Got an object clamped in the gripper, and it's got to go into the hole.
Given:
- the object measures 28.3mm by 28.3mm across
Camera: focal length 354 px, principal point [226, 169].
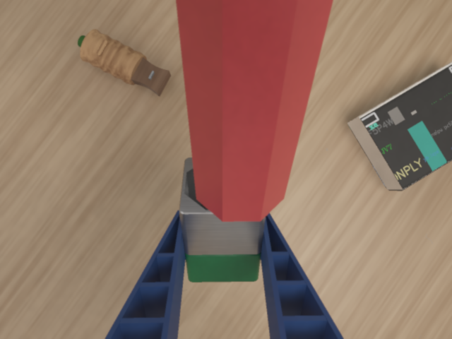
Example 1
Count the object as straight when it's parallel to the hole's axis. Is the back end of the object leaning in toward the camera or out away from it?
toward
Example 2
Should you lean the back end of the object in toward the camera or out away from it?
away
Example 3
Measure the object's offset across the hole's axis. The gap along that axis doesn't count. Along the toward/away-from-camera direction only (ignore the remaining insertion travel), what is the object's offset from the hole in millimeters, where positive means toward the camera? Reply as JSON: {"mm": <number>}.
{"mm": 14.2}
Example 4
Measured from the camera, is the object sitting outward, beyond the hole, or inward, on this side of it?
Inward
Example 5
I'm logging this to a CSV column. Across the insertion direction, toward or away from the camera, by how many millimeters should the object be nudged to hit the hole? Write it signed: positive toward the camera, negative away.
-14.2
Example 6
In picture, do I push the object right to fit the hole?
No
